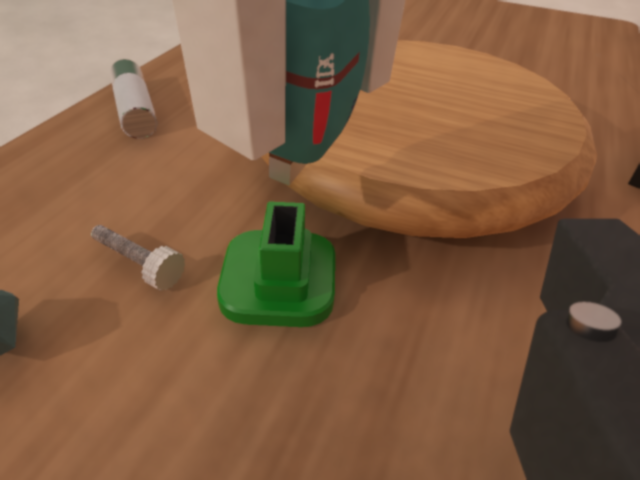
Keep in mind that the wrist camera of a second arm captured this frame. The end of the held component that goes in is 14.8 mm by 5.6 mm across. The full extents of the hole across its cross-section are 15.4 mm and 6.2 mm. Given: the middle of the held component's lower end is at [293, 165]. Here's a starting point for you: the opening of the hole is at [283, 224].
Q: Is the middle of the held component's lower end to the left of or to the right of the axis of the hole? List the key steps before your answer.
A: Tip at [293, 165], hole at [283, 224]
Gap along the axis ≈ 16.3 mm
Pushed straight in, it lands at [293, 215]
Its miss has a component of 9.9 px to the right
Scale that way ≈ 3.7 px/mm
Offset = 9.9 / 3.7 = 2.7 mm
Final answer: right

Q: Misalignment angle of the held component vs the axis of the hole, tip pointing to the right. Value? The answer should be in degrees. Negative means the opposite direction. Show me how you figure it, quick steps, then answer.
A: Tip at [293, 165]
30 mm back along its center line: [300, 53]
If it were straight, that would be at [293, 46]
The difference has a component of 7.3 px to the right
At about 4.81 px/mm, that's 7.3 / 4.81 = 1.5 mm
Its back end leans asin(1.5 / 30) = 3° that way, so its tip points to the left
Final answer: -3

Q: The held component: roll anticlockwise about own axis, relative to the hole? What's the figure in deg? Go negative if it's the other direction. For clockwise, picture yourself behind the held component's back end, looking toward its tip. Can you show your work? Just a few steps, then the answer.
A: Across its tip, its midline runs from [283, 162] to [302, 169]
Matched to the hole, that would run from [282, 164] to [303, 166]
So it's rolled about 23° clockwise
Final answer: -23

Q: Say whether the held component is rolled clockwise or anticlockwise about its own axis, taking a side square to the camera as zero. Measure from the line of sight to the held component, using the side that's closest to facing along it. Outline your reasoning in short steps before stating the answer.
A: Across its tip, its midline runs from [283, 162] to [302, 169]
Square to the camera, that would run from [282, 164] to [303, 166]
So it's rolled about 25° clockwise
Final answer: clockwise

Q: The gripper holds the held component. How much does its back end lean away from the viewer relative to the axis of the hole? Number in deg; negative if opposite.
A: -6

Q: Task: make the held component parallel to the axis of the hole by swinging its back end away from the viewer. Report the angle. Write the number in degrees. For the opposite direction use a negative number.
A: 6

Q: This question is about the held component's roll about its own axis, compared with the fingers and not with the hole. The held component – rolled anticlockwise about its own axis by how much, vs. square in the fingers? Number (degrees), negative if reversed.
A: 15

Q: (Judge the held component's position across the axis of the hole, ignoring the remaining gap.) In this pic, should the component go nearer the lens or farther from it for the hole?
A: Nearer
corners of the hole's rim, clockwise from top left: [274, 205], [296, 207], [292, 244], [268, 243]
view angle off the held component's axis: 50°
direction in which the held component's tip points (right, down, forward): [-0.09, 0.66, 0.74]
